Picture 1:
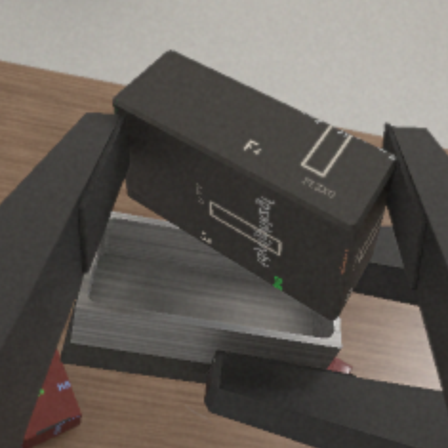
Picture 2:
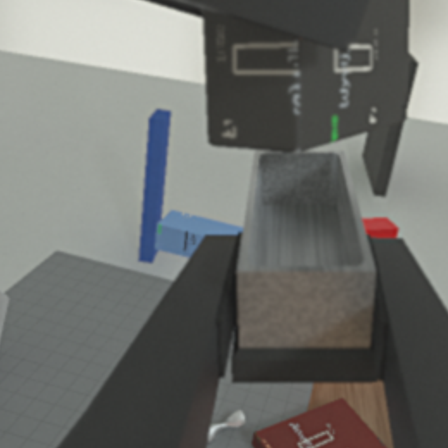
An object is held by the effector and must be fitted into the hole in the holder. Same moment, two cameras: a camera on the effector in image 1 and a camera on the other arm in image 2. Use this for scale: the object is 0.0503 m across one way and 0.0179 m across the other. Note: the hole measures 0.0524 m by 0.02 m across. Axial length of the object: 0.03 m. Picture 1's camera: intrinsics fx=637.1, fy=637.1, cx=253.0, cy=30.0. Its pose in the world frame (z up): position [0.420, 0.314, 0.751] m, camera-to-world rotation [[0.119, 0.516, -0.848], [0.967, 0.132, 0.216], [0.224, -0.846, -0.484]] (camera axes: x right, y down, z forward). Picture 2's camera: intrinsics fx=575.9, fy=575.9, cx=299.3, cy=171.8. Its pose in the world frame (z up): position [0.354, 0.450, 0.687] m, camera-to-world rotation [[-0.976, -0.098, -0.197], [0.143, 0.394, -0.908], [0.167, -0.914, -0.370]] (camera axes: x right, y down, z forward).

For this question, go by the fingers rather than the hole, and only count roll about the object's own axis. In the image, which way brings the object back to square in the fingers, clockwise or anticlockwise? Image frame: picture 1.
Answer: anticlockwise
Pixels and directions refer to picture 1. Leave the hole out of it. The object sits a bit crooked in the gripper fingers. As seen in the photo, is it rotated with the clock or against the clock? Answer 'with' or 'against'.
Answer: with
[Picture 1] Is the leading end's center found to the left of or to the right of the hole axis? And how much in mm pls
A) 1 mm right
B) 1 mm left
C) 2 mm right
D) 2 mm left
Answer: C
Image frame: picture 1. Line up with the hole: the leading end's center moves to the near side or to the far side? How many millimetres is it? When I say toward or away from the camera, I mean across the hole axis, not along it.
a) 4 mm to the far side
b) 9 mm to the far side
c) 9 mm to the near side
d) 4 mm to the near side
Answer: d
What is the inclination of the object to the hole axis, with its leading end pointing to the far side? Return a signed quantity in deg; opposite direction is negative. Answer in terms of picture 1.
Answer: 4.6
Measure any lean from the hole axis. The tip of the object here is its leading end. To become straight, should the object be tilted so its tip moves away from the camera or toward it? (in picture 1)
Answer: It should be tilted so its tip moves toward the camera.
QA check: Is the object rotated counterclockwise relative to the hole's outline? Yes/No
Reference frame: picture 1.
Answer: No
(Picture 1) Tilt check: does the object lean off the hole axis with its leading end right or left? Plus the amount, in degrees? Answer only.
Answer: 11.4° right
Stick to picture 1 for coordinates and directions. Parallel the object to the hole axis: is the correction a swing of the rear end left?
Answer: no
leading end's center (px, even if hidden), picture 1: x=246, y=223
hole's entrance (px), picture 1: x=216, y=276
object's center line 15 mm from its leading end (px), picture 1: x=247, y=177
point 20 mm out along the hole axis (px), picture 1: x=237, y=223
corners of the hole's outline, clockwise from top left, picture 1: x=106, y=216, x=329, y=254, x=335, y=340, x=84, y=300
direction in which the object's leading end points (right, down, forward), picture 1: [-0.03, 0.77, 0.64]
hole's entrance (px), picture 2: x=302, y=198
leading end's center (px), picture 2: x=322, y=132
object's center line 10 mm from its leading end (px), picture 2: x=322, y=79
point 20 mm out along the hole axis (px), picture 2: x=303, y=105
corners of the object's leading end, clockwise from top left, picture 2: x=210, y=146, x=338, y=118, x=405, y=121, x=297, y=153
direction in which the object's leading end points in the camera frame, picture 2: [0.01, 0.98, 0.19]
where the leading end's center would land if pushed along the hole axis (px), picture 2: x=320, y=203
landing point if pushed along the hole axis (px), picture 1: x=229, y=263
